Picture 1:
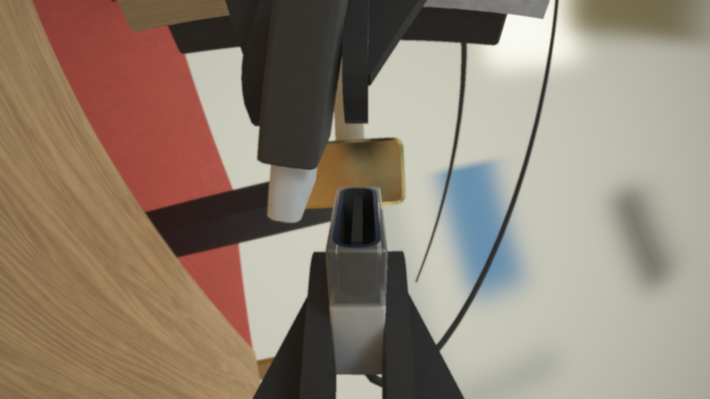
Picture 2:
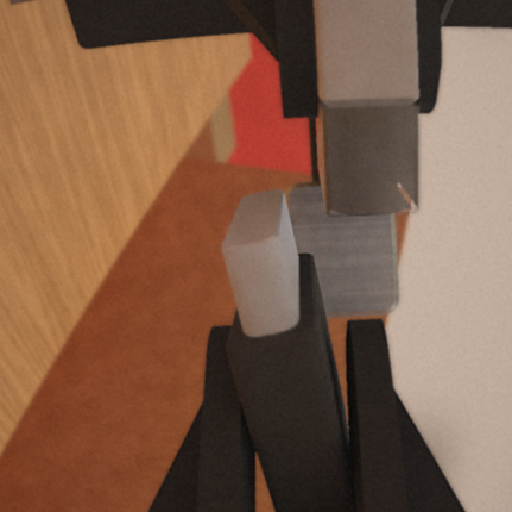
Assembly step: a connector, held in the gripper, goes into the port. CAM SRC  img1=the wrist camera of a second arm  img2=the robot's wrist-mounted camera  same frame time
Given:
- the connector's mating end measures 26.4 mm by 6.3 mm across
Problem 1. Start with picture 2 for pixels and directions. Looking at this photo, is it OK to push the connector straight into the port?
Not yet. Swing the connector's tail end 10° left, pivoting on its tip. Shift the connector 13.4 mm right and 4.9 mm away from the camera. Then guide it straight in.
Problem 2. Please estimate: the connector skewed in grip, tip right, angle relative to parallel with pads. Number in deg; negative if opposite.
-9
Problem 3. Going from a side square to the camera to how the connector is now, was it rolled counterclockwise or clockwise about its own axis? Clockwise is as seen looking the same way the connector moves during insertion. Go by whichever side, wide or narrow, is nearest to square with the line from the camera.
counterclockwise
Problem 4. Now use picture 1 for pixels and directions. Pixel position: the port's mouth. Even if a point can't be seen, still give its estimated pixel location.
(357, 212)
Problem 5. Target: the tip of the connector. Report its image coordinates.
(294, 195)
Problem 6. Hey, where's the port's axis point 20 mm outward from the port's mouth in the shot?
(355, 111)
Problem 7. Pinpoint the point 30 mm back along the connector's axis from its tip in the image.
(311, 51)
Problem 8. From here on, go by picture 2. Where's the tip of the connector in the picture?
(256, 213)
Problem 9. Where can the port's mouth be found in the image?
(360, 186)
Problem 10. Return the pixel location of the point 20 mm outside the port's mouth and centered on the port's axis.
(361, 325)
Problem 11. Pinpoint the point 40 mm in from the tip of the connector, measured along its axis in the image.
(318, 467)
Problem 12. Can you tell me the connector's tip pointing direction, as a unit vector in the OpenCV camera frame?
[-0.22, -0.93, -0.28]
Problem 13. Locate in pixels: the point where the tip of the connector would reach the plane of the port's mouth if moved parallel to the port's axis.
(255, 199)
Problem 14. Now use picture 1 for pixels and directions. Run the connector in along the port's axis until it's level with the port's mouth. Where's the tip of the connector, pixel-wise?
(295, 203)
